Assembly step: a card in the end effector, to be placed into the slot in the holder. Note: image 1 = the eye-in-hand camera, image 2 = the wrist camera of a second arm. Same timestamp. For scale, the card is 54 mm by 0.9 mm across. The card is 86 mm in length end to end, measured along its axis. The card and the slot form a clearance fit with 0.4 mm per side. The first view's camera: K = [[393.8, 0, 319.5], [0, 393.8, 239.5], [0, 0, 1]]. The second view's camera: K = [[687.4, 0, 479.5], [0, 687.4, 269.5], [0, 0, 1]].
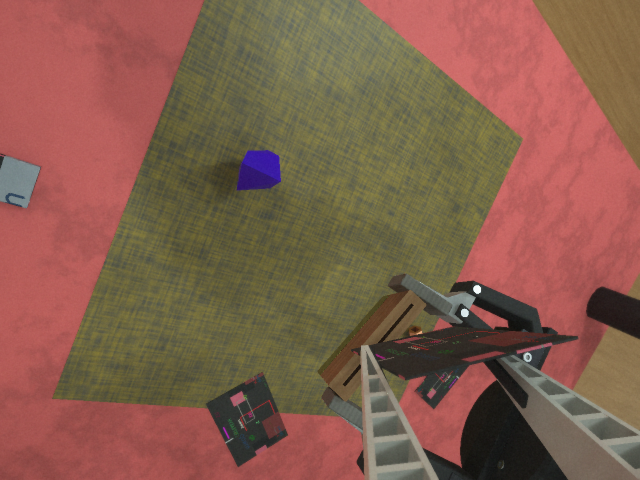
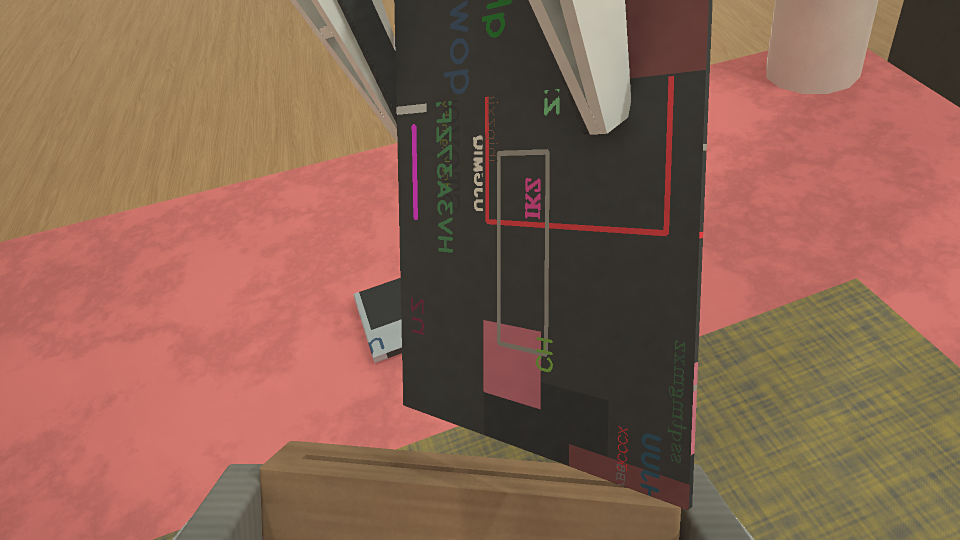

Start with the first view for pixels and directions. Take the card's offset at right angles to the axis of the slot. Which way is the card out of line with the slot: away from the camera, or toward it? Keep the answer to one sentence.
It is out of line away from the camera.
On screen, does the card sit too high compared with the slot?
Yes
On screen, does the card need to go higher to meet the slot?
No
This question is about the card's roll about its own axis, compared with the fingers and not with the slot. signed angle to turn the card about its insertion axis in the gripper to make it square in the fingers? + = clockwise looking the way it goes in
+8°
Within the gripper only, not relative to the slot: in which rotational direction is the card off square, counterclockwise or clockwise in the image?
Counterclockwise
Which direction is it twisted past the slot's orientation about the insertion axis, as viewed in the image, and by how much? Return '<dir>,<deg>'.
clockwise,35
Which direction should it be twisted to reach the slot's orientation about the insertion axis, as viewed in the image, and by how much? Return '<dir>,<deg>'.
counterclockwise,35
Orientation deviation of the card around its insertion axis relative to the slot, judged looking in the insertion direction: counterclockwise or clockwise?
clockwise
